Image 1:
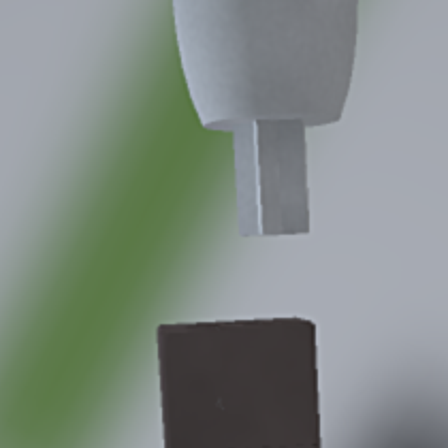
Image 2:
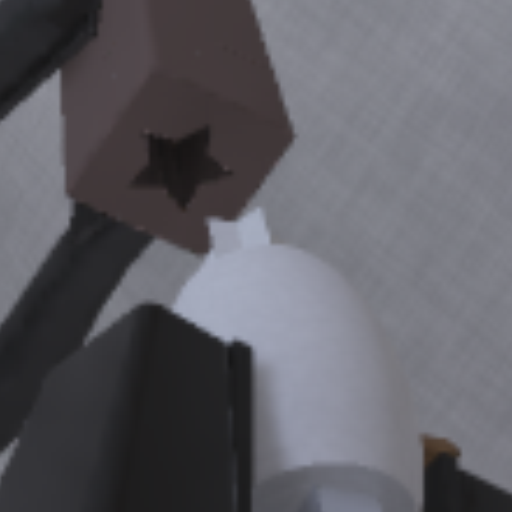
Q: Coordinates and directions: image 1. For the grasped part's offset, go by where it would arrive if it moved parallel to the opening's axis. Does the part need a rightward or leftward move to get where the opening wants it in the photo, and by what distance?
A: Leftward, 5.0 mm
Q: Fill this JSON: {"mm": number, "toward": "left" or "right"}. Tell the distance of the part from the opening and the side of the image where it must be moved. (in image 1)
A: {"mm": 5.0, "toward": "left"}
